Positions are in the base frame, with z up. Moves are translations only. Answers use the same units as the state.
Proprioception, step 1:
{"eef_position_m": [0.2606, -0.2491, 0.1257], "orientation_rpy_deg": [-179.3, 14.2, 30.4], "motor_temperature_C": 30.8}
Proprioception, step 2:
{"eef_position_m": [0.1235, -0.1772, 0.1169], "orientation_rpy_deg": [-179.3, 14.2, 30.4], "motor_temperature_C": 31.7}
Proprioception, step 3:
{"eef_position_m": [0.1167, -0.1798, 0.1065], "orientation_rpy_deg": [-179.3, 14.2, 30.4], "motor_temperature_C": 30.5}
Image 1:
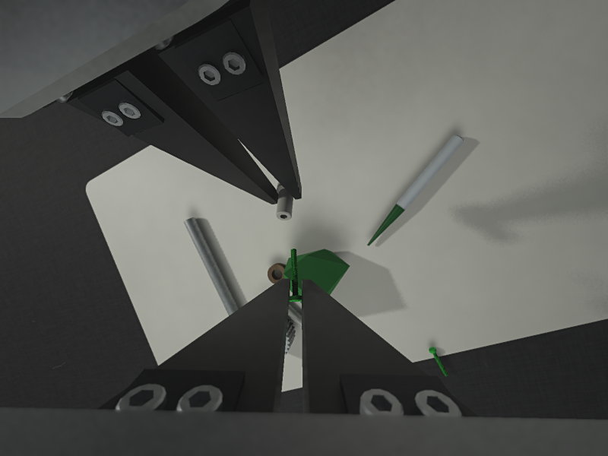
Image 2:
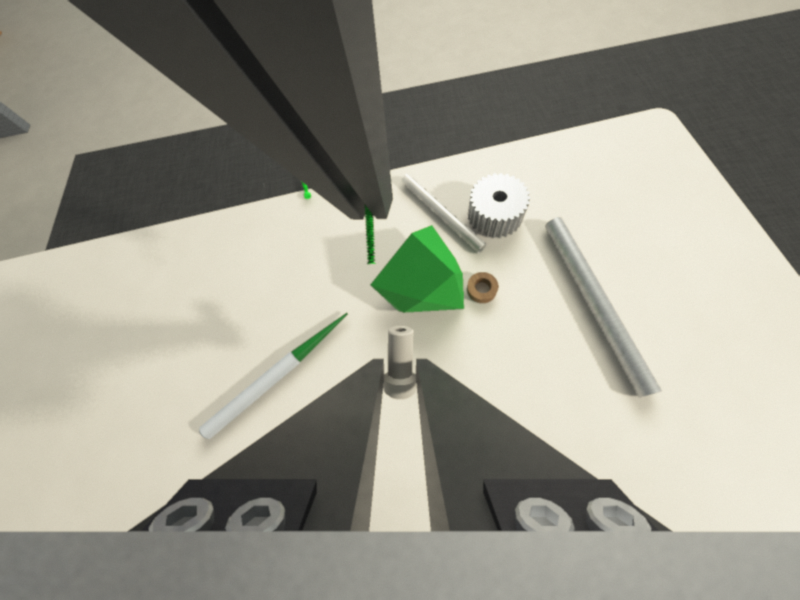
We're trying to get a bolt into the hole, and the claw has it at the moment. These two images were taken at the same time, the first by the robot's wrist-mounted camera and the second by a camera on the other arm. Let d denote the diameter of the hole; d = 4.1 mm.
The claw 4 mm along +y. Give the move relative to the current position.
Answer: [0.0000, 0.0040, 0.0000]
